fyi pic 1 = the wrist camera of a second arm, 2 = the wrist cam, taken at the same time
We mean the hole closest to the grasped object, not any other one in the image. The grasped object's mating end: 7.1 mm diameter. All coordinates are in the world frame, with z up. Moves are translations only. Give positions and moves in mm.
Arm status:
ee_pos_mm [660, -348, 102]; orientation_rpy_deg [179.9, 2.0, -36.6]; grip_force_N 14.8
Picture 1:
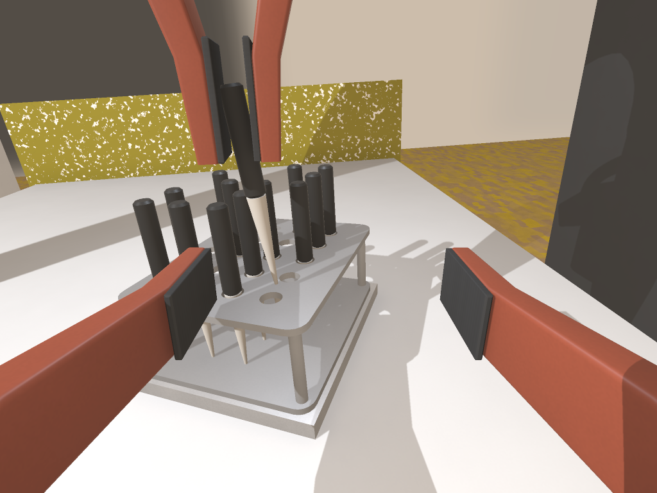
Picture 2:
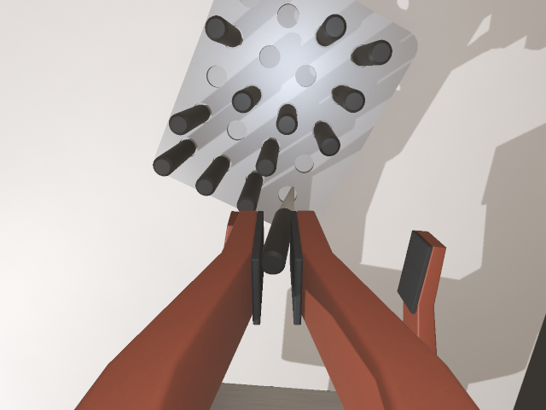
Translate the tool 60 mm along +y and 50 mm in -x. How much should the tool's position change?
[-50, 60, 0]
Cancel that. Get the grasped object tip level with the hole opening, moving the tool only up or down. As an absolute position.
[660, -348, 99]
